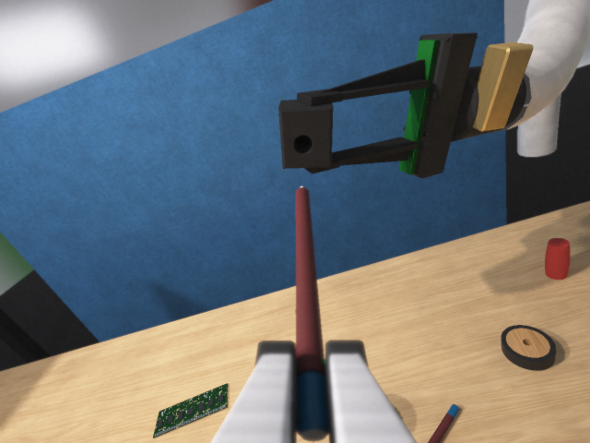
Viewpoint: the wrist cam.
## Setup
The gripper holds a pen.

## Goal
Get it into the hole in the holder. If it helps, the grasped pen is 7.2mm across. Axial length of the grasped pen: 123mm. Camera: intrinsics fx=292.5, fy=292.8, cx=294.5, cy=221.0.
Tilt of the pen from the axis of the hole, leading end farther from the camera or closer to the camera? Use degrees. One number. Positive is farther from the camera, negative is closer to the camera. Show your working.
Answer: Leading end at (301, 186)
50 mm back along its center line: (304, 236)
If it were straight, that would be at (301, 238)
The difference has a component of 2.7 px closer to the camera
At about 1.92 px/mm, that's 2.7 / 1.92 = 1.4 mm
Its tail end leans asin(1.4 / 50) = 2° that way, so its leading end points farther from the camera
Answer: 2

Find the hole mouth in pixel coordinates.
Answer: (303, 144)

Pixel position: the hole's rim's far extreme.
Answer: (303, 153)

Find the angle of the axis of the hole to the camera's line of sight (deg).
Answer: 18°

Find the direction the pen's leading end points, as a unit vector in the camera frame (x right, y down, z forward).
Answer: [0.00, -0.52, 0.85]

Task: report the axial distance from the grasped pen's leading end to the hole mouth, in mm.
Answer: 67.9 mm

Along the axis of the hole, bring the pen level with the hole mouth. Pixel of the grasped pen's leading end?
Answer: (302, 146)
